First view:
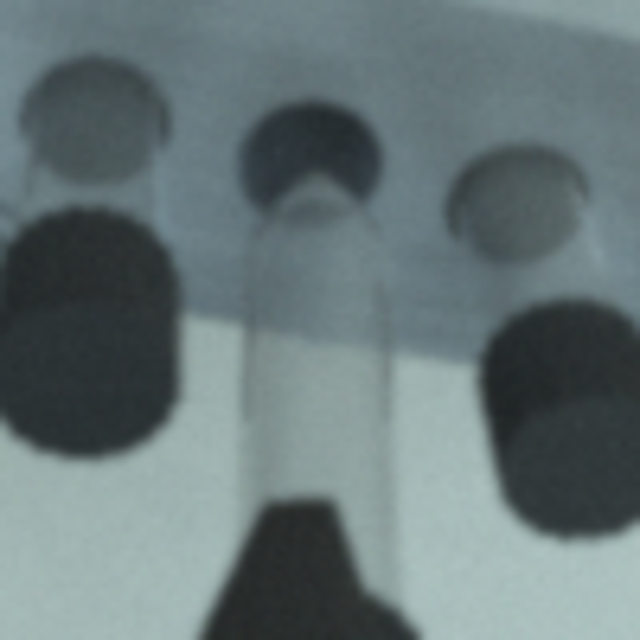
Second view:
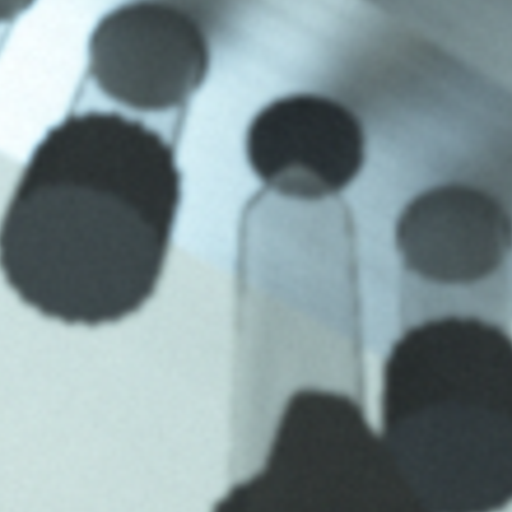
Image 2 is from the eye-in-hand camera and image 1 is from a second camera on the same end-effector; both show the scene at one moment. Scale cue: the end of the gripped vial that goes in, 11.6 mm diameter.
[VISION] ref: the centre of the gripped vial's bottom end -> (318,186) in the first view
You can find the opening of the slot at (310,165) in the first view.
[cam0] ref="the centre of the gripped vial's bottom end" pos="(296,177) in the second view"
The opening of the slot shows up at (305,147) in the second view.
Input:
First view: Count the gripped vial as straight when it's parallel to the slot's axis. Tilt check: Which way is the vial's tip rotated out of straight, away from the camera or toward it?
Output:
The tip is rotated 2° toward the camera.
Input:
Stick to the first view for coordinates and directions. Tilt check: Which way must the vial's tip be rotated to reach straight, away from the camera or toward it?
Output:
The tip must be rotated 2° away from the camera.
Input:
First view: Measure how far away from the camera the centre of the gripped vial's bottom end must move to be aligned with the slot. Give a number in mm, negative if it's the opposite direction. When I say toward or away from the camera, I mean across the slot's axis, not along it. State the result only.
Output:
0.8
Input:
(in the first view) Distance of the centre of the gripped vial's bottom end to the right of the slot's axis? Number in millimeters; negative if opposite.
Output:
0.4
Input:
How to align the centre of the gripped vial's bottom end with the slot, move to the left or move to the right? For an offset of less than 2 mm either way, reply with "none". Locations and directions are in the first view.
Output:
none
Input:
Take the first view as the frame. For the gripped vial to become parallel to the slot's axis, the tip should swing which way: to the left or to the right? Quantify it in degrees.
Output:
left, 4°
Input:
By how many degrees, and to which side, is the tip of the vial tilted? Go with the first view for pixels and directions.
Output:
4° to the right
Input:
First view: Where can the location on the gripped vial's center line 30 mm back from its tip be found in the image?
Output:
(317,409)
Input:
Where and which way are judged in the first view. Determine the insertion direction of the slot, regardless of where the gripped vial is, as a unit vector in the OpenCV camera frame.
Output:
[-0.07, -0.44, 0.90]
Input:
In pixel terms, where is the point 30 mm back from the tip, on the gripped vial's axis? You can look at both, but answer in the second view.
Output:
(297,341)
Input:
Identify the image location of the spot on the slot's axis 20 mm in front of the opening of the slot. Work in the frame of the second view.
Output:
(290,248)
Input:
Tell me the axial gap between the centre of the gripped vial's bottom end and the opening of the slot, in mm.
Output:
5.2 mm
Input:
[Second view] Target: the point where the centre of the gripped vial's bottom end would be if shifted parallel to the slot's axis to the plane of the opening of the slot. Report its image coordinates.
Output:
(299,153)
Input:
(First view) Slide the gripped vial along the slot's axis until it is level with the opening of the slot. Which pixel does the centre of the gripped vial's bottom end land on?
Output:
(314,156)
